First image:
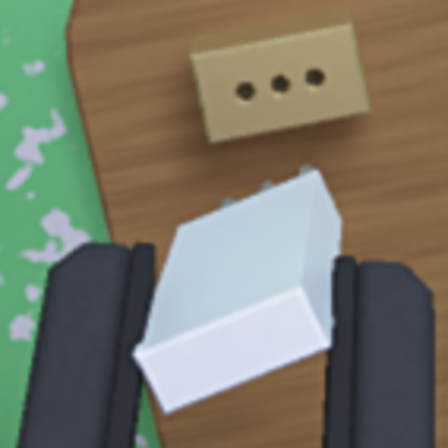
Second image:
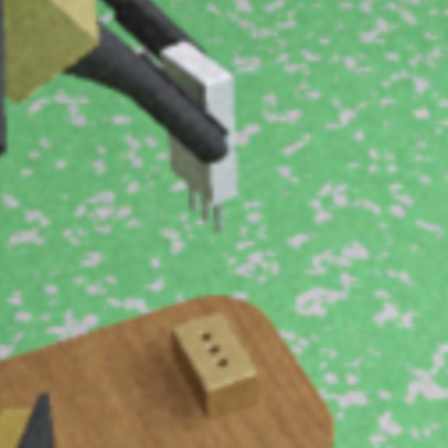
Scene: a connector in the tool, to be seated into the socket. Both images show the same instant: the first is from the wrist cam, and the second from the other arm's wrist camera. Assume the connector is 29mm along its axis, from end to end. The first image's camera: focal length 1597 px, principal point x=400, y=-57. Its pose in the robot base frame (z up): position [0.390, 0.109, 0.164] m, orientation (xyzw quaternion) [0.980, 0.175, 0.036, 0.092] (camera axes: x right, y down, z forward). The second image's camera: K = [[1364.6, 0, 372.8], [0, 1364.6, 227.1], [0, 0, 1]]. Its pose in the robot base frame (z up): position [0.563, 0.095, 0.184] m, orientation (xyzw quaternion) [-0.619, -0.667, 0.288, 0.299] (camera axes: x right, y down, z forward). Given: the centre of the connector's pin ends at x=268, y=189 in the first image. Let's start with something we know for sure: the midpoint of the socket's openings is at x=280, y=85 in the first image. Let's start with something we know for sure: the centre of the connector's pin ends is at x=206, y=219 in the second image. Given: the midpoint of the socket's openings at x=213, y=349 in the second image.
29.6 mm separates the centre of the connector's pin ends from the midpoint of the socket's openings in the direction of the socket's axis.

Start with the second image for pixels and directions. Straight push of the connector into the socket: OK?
No. Twist the connector 13 deg clockwise, as seen from its back end. Then guide it straight in.

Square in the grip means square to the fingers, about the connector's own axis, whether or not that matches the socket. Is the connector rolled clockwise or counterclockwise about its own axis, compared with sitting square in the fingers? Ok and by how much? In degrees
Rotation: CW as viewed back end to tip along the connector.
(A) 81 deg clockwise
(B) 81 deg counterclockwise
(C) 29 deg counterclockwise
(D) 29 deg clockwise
C
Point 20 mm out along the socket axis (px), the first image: x=272, y=150
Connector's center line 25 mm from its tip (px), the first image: x=238, y=323
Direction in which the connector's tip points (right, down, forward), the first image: [0.00, -0.20, 0.98]
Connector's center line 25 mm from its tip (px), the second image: x=197, y=87
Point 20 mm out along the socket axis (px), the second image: x=209, y=263
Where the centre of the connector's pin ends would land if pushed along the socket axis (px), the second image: x=212, y=349
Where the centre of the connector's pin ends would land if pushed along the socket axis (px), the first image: x=280, y=86

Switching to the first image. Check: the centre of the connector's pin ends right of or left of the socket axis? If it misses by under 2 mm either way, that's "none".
none
